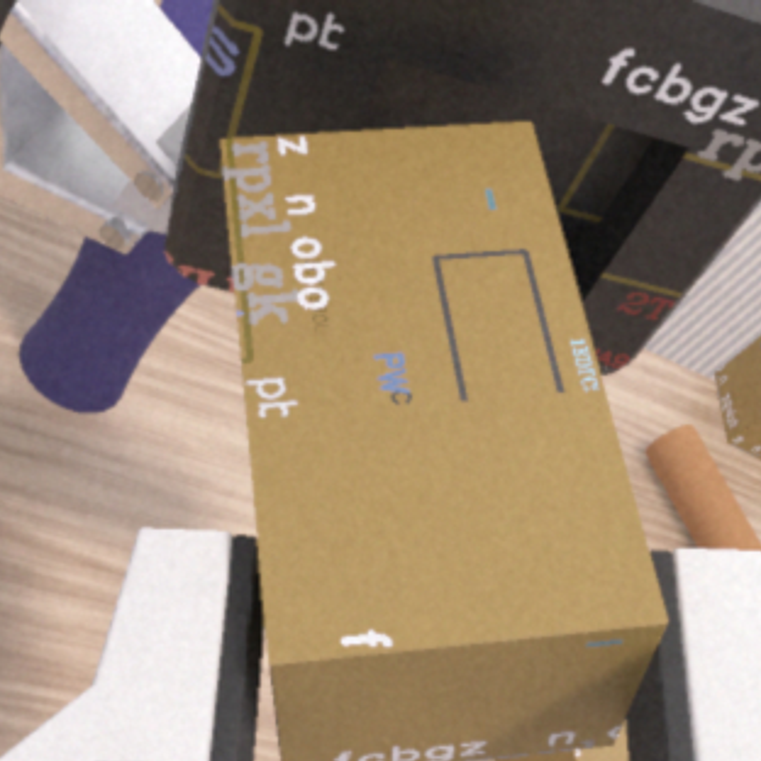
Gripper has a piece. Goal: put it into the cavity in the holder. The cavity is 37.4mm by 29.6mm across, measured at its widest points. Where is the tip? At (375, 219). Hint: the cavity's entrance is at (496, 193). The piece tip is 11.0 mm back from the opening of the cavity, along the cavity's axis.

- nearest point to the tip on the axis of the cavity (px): (495, 262)
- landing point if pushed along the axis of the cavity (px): (380, 149)

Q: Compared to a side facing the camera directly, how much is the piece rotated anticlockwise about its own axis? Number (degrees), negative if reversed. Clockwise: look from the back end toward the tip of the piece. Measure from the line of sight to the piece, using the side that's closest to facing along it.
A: -8

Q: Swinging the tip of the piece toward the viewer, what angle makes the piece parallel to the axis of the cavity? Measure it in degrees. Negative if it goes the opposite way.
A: 4

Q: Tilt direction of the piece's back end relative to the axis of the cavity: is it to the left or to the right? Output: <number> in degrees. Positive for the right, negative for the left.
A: 10

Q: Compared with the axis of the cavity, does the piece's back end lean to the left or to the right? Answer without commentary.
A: right
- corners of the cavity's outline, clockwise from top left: (386, 58), (690, 147), (584, 301), (319, 234)

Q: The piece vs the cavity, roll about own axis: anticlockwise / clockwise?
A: anticlockwise

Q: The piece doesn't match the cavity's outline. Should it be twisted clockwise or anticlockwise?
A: clockwise

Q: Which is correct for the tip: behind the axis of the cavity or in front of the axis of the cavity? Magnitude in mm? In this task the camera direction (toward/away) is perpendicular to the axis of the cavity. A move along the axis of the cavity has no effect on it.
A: 6.5 mm in front

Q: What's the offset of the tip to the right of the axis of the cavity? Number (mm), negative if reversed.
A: -14.2
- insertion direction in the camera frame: [0.03, -0.89, 0.45]
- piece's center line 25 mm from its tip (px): (405, 388)
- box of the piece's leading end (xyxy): [220, 120, 531, 307]
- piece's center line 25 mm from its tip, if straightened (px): (364, 399)
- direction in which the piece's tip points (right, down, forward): [-0.14, -0.85, 0.50]
